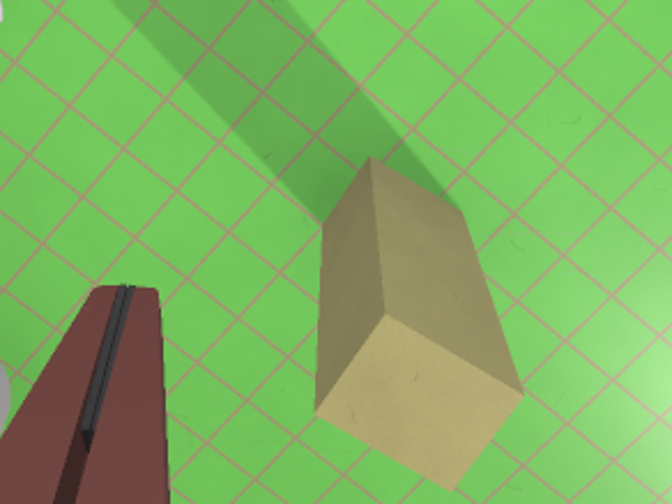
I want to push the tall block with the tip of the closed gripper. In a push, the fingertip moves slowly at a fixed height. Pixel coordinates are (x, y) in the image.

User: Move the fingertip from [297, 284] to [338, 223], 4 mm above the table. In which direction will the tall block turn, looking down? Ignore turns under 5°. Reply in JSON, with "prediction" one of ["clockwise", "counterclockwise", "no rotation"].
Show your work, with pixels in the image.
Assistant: In the image, it goes mostly up.
The center of mass is at [402, 292]. Projected to the push's height, it's at [392, 222].
The push's line passes left of the center of mass.
Pushing up, left of the center of mass, turns it clockwise.
Answer: {"prediction": "clockwise"}
